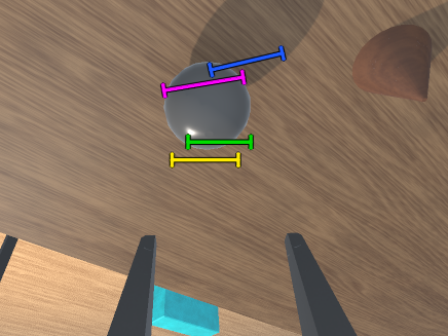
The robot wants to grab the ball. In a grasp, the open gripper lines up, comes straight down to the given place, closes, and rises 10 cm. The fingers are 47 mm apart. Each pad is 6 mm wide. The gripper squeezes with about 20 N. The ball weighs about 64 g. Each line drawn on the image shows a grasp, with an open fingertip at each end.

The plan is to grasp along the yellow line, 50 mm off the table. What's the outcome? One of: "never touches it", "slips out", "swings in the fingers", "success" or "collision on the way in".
never touches it
